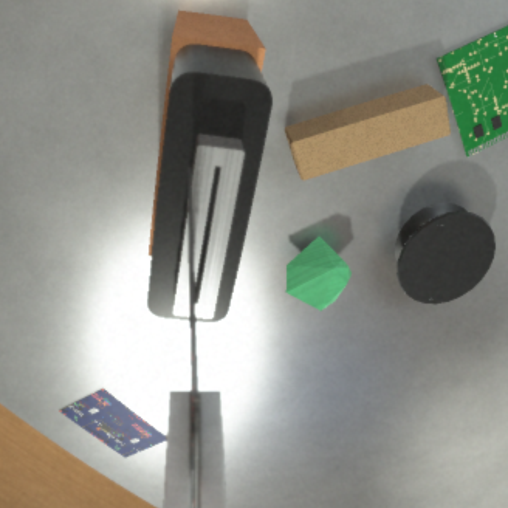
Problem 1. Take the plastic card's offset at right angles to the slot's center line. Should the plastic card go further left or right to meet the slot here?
right
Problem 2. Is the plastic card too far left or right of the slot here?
left
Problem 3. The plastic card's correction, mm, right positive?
5 mm
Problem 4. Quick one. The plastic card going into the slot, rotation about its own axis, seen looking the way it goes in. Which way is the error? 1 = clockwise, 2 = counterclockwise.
2
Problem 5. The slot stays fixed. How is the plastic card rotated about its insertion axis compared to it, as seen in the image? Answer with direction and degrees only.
counterclockwise 7 degrees
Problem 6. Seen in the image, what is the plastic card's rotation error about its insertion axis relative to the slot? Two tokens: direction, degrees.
anticlockwise 7
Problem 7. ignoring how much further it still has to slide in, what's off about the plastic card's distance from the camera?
it's too close
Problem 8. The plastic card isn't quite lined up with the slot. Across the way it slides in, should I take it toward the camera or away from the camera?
away
